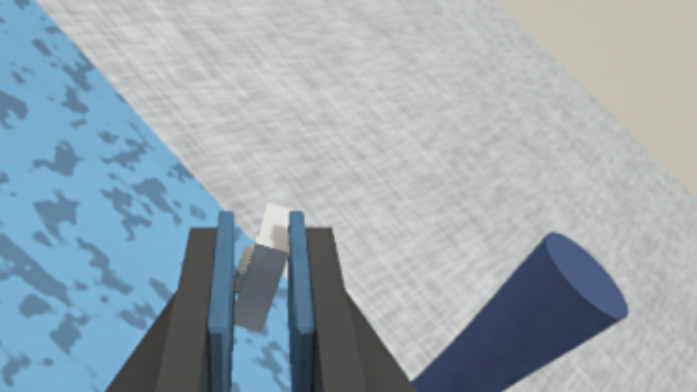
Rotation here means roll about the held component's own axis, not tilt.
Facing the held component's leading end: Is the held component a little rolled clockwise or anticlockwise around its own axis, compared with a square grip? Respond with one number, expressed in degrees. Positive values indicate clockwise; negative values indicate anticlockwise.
-16
